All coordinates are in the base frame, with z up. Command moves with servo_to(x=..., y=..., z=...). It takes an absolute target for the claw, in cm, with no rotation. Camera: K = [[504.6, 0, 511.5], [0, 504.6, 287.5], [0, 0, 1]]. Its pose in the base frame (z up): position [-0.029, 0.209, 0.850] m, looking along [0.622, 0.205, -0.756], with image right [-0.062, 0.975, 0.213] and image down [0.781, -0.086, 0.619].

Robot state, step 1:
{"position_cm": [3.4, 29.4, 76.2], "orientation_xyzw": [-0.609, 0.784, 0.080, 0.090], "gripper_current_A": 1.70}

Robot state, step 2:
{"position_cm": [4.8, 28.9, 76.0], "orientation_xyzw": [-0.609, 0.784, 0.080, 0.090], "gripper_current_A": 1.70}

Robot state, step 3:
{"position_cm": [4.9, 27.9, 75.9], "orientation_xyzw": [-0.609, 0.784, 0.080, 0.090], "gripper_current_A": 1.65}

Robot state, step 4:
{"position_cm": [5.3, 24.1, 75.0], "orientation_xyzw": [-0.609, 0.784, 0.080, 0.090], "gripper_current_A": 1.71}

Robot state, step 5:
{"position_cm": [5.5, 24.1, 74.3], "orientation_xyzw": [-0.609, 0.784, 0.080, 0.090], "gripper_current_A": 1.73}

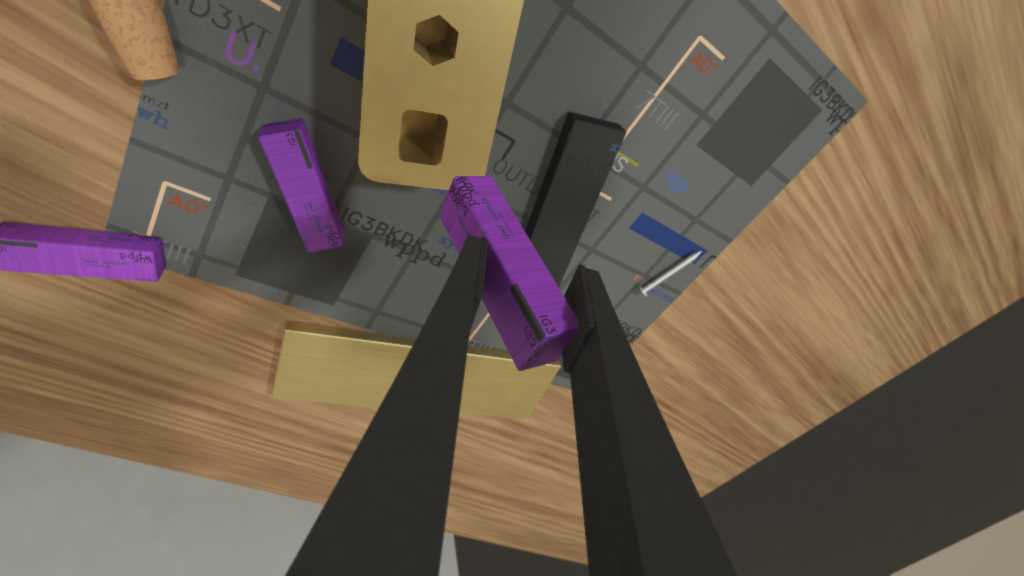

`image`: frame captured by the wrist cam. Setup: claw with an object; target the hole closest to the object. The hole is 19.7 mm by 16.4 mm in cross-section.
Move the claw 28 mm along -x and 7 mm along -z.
servo_to(x=2.7, y=24.1, z=73.6)
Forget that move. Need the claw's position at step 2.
[4.8, 28.9, 76.0]
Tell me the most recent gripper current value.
1.73 A
